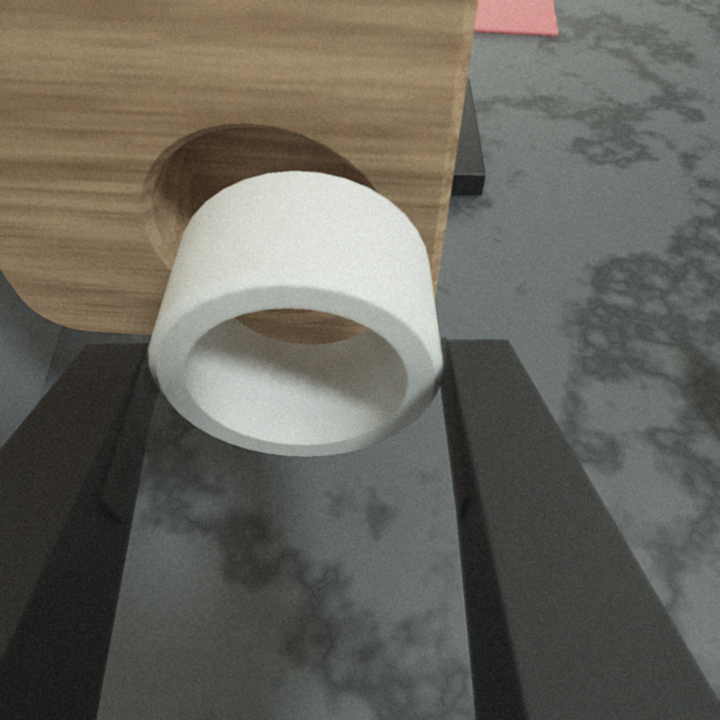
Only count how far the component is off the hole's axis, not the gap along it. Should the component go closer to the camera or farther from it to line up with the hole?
Farther

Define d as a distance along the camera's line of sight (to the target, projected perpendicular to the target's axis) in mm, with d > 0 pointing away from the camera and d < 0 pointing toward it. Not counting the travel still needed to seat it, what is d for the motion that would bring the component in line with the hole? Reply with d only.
3

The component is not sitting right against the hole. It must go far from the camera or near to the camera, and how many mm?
Far from the camera, by 3 mm.

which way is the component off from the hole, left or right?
right

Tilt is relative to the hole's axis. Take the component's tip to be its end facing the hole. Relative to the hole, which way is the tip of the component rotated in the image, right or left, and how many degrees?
Left, 5 degrees

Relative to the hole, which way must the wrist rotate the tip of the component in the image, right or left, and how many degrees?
Right, 5 degrees

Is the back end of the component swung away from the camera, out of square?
No

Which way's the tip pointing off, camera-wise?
Away from the camera.

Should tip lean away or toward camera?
toward
